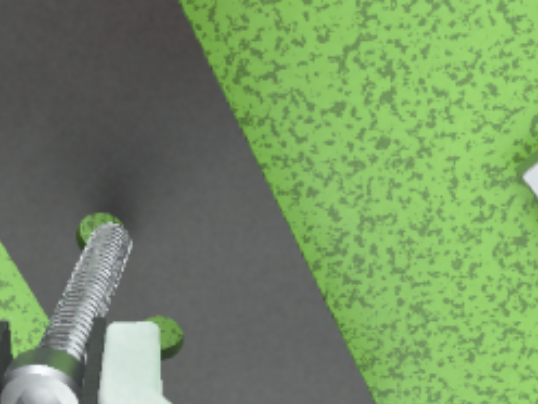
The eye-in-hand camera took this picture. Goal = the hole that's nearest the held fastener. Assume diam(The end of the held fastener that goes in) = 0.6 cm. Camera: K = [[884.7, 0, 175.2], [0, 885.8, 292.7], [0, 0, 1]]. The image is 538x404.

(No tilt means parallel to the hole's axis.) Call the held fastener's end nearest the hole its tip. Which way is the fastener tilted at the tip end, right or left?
Right
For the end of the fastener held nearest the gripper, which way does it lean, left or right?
left
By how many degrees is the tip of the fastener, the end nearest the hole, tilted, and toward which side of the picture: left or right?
3° to the right
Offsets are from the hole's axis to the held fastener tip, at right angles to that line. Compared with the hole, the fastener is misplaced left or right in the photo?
Right
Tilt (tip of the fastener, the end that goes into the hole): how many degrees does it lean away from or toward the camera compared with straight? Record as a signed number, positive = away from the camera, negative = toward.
-4°
